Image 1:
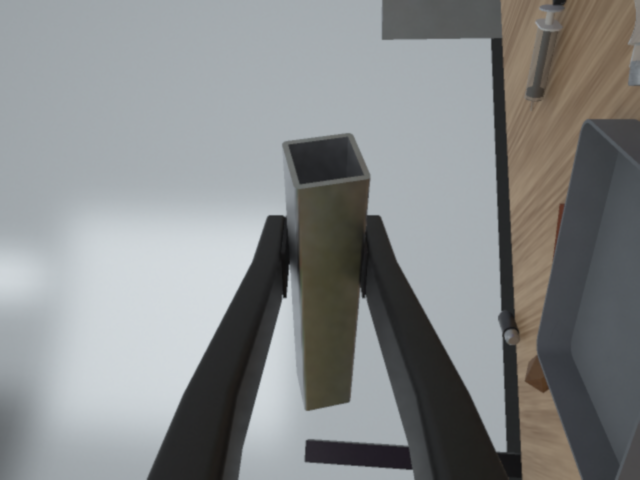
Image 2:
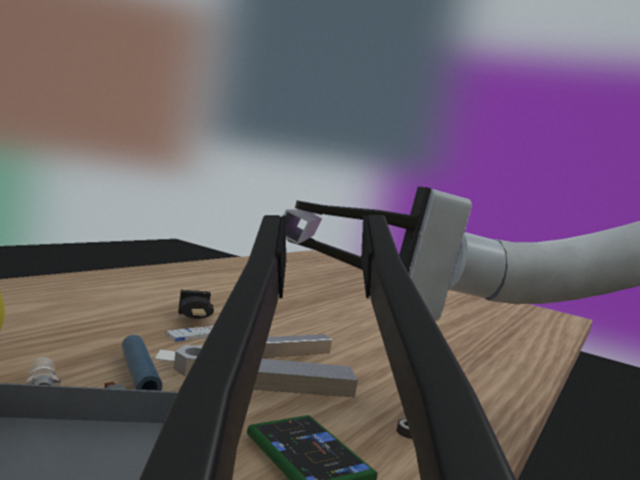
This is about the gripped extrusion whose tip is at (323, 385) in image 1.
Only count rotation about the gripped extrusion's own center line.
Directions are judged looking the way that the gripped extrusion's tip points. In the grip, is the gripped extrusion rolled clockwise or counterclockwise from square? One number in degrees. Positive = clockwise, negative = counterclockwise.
-12
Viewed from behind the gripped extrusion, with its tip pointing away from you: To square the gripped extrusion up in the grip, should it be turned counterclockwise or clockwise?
clockwise
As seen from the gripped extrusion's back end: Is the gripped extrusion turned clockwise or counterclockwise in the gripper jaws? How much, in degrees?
12° counterclockwise
